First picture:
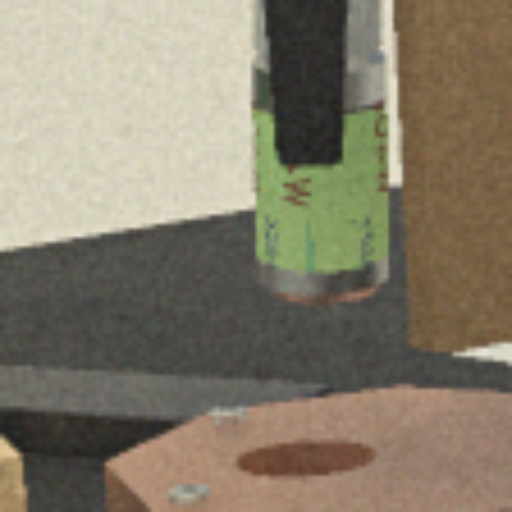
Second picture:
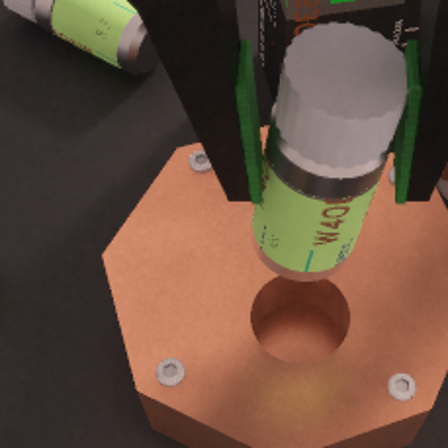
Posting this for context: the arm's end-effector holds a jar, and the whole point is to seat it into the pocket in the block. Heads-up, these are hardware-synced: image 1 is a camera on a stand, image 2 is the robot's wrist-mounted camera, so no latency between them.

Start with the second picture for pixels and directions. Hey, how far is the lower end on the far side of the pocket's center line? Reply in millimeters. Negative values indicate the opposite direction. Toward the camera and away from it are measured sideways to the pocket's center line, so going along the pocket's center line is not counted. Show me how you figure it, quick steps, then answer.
The second picture: lower end at (301, 240), pocket at (300, 316)
The first picture: lower end at (323, 287), pocket at (305, 458)
Let g be the gap along the axis, d the offset away from the second picture's camera, and s the offset to the right in the second picture
s ≈ -1.5 mm
In the second picture it looks 15.2 mm out along the axis: 0.4 g + 0.92 d + 0.01 s = 15.2
In the first picture it looks 27.0 mm out along the axis: 0.97 g - 0.03 d - 0.25 s = 27.0
Solving: g = 27.6 mm, d = 4.5 mm
Answer: 4.5
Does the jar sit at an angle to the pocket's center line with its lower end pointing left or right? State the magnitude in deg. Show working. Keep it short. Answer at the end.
Lower end at (301, 240)
50 mm back along its center line: (347, 73)
If it were straight, that would be at (315, 81)
The difference has a component of 31.3 px right
At about 6.58 px/mm, that's 31.3 / 6.58 = 4.8 mm
Its rear end leans asin(4.8 / 50) = 6° that way, so its lower end points left
Answer: left, 6 degrees
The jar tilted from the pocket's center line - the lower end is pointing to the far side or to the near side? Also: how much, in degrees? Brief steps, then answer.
Lower end at (301, 240)
50 mm back along its center line: (347, 73)
If it were straight, that would be at (315, 81)
The difference has a component of 12.0 px to the far side
At about 5.07 px/mm, that's 12.0 / 5.07 = 2.4 mm
Its rear end leans asin(2.4 / 50) = 3° that way, so its lower end points to the near side
Answer: near side, 3 degrees
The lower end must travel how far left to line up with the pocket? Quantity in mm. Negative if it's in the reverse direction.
-1.5
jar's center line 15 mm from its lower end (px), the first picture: (321, 196)
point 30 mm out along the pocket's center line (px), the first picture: (293, 276)
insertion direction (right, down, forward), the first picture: [0.09, 0.96, 0.28]
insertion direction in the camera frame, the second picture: [-0.07, 0.51, 0.86]
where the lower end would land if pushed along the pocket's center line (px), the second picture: (296, 297)
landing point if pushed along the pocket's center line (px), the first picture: (333, 455)
